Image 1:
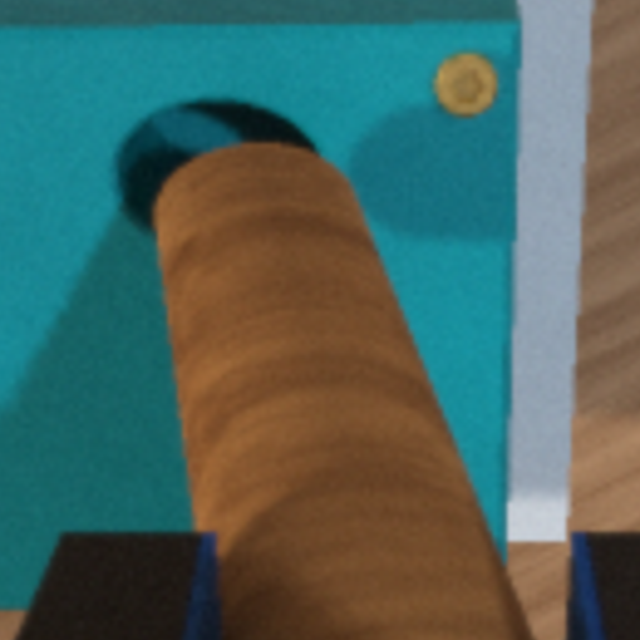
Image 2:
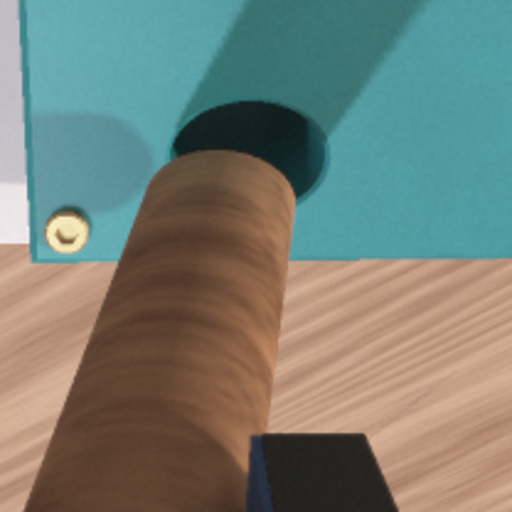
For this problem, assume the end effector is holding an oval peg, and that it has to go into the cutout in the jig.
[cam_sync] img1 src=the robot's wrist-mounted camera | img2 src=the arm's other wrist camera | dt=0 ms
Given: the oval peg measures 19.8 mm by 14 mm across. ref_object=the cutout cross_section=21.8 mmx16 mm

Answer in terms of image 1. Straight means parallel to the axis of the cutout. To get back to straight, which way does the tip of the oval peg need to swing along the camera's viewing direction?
Toward the camera
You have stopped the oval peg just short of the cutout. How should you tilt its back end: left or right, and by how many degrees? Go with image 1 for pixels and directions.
Left, 8°
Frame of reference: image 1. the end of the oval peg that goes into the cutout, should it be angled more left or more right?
right
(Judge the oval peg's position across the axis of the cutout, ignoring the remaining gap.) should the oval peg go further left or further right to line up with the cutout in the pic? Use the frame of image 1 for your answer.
further left
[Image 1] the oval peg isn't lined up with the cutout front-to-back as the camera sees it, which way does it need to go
back, away from the camera
